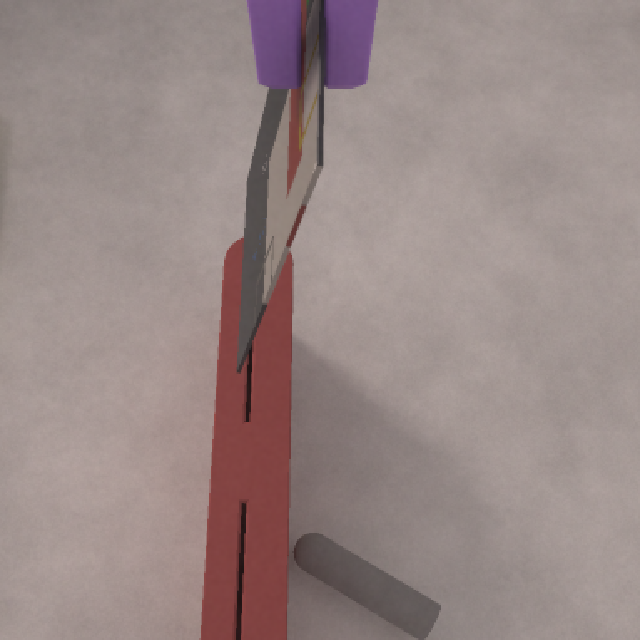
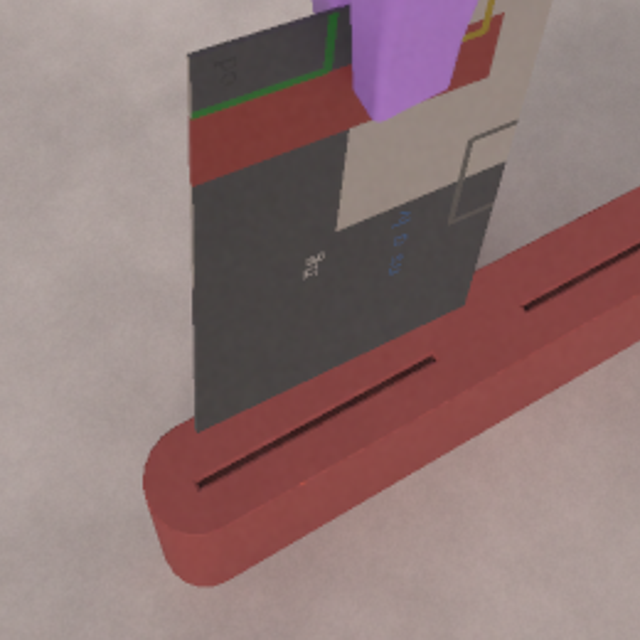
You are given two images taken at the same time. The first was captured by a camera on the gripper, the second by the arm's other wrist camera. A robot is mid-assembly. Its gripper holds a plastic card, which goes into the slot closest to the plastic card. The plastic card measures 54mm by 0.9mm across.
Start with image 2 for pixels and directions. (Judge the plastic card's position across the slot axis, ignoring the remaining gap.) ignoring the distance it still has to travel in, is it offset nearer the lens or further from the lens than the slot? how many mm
nearer the lens, 1.0 mm

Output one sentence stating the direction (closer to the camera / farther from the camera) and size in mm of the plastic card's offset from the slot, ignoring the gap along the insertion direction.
The plastic card is 1.0 mm closer to the camera.

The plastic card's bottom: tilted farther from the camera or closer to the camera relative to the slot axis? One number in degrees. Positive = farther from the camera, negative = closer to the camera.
-11

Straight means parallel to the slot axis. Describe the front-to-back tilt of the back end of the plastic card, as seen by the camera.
Leaning away from the camera
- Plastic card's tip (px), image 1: [243, 272]
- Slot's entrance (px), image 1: [251, 336]
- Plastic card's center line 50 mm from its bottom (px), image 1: [278, 154]
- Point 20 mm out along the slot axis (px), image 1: [250, 302]
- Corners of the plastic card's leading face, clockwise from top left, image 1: [246, 185], [249, 185], [240, 368], [236, 367]
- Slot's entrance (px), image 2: [321, 417]
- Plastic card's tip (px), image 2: [337, 364]
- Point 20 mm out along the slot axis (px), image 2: [327, 385]
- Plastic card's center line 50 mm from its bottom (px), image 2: [366, 181]
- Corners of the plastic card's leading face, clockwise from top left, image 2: [202, 425], [455, 305], [458, 308], [205, 430]
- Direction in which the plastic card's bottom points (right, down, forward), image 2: [-0.09, 0.73, 0.68]
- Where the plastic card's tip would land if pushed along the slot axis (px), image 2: [326, 423]
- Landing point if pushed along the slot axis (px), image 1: [246, 337]
